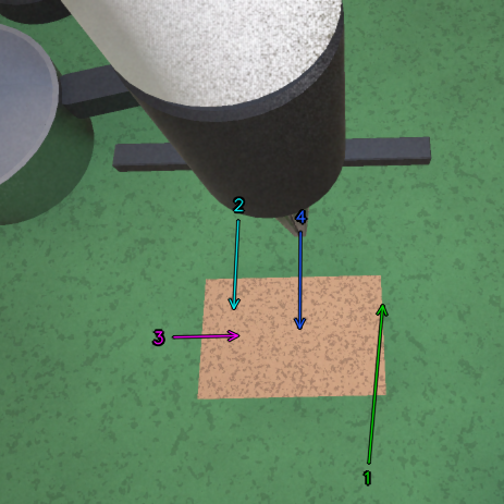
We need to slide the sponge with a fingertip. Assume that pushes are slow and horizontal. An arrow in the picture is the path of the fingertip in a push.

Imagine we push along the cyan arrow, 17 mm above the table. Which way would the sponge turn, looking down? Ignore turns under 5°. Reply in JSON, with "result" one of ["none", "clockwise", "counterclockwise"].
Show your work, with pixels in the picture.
The push goes from [238, 220] to [233, 308].
In the picture, it goes mostly down.
The center of mass is at [295, 336].
The push's line passes left of the center of mass.
Pushing down, left of the center of mass, turns it counterclockwise.
Answer: {"result": "counterclockwise"}
